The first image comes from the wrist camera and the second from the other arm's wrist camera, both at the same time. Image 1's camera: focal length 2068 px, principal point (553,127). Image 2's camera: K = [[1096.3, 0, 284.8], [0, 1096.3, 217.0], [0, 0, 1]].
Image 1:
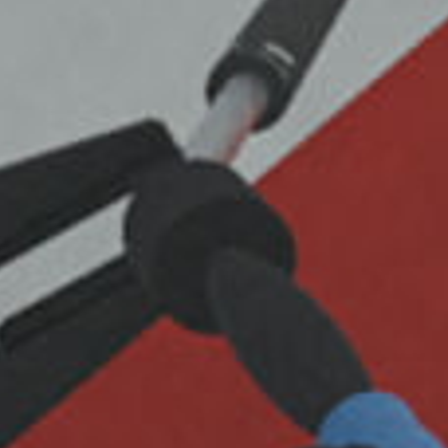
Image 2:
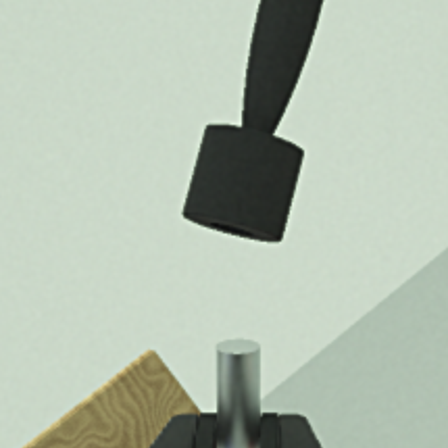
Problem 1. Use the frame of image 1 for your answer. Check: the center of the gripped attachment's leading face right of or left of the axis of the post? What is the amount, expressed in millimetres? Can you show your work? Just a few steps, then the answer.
Leading end at (190,224), post at (162,225)
Gap along the axis ≈ 14.6 mm
Pushed straight on, it lands at (215,184)
Its miss has a component of 55.1 px right
Scale that way ≈ 8.98 px/mm
Offset = 55.1 / 8.98 = 6.1 mm
Answer: right, 6.1 mm
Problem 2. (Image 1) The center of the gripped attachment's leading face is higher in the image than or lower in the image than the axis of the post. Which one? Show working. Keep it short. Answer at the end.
Leading end at (190,224), post at (162,225)
Gap along the axis ≈ 14.6 mm
Pushed straight on, it lands at (215,184)
Its miss has a component of 41.4 px up in the image
Scale that way ≈ 8.62 px/mm
Offset = 41.4 / 8.62 = 4.8 mm
Answer: higher
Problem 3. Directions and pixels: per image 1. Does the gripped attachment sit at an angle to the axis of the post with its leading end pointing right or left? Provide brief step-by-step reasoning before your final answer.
Leading end at (190,224)
50 mm back along its center line: (345,415)
If it were straight, that would be at (76,414)
The difference has a component of 258.4 px right
At about 12.21 px/mm, that's 258.4 / 12.21 = 21.2 mm
Its rear end leans asin(21.2 / 50) = 25° that way, so its leading end points left
Answer: left
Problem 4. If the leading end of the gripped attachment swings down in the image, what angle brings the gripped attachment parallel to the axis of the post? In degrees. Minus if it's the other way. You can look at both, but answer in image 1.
2
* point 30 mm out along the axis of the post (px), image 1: (101,319)
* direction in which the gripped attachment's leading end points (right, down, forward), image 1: [-0.41, -0.28, 0.87]
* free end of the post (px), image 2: (237,346)
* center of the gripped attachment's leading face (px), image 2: (231,229)
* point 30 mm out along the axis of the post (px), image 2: (235,127)
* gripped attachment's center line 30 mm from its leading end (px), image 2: (284,29)
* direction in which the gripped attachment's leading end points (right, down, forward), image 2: [-0.25, 0.96, -0.14]
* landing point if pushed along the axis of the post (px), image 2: (232,328)
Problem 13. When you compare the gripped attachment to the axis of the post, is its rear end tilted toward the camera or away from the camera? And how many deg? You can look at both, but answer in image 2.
away, 20°
